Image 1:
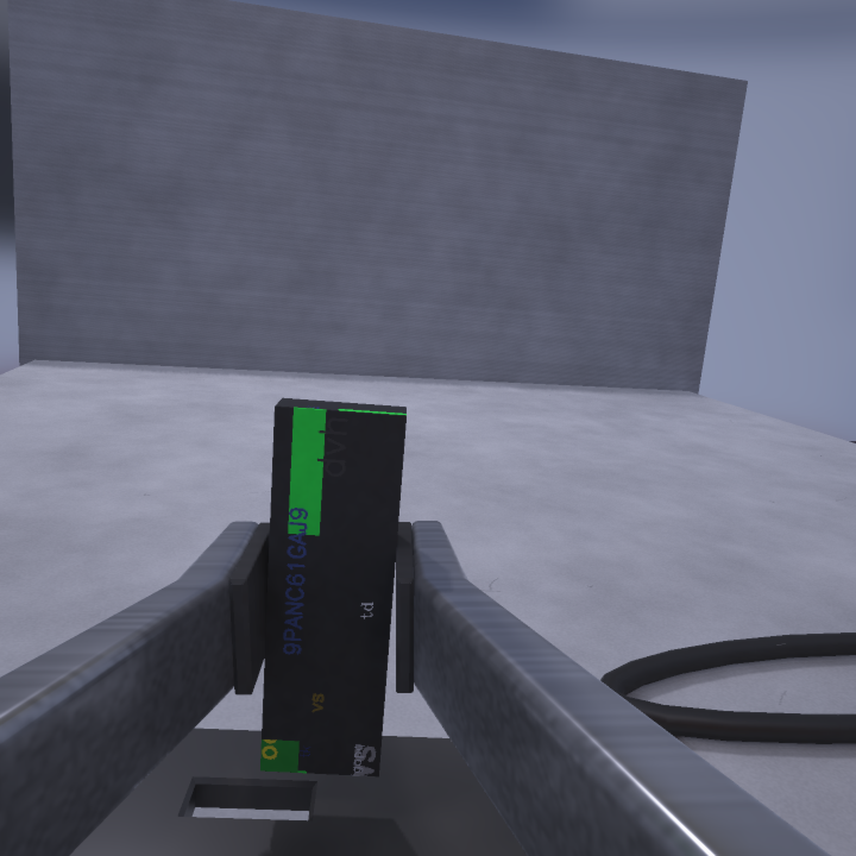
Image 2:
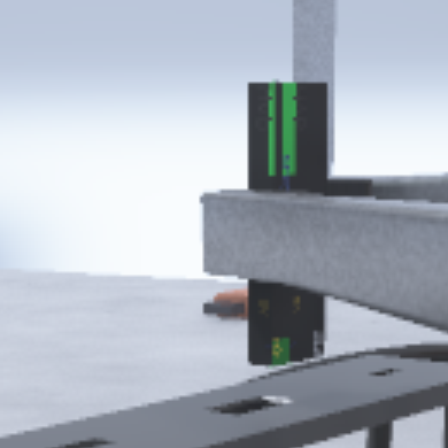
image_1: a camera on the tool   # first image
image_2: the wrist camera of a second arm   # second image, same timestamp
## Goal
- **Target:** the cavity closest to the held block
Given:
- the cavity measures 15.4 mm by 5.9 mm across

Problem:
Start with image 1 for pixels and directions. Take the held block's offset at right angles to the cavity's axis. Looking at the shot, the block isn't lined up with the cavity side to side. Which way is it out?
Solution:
Right
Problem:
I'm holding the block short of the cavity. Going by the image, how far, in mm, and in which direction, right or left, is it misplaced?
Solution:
8.8 mm, right
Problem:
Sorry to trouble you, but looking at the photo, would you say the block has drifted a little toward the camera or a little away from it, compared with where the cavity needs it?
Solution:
toward
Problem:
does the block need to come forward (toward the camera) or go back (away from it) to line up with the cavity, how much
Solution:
back, 1.6 mm
